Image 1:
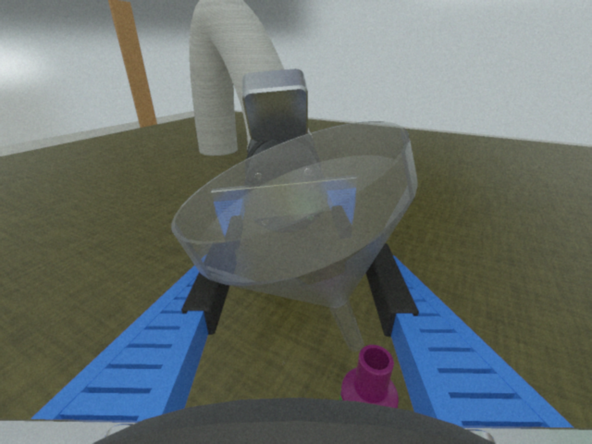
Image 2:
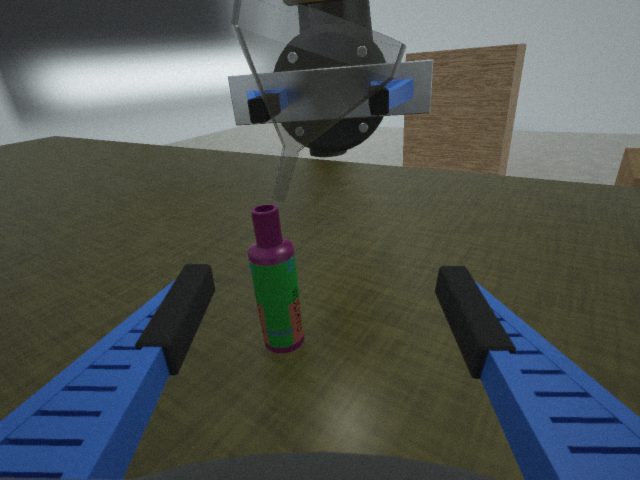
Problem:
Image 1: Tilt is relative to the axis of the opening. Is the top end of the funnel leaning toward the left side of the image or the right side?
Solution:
Left side
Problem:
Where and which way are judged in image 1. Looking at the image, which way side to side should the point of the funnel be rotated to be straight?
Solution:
Left
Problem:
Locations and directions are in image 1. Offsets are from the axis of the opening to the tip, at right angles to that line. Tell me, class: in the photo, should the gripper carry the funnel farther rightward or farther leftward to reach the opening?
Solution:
It should carry it farther rightward.
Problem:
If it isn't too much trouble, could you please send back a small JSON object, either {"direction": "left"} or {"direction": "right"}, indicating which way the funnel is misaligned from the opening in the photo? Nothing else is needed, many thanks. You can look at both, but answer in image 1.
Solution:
{"direction": "left"}
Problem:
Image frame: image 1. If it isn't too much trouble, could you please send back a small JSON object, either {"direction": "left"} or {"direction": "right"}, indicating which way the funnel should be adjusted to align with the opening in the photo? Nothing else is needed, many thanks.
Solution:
{"direction": "right"}
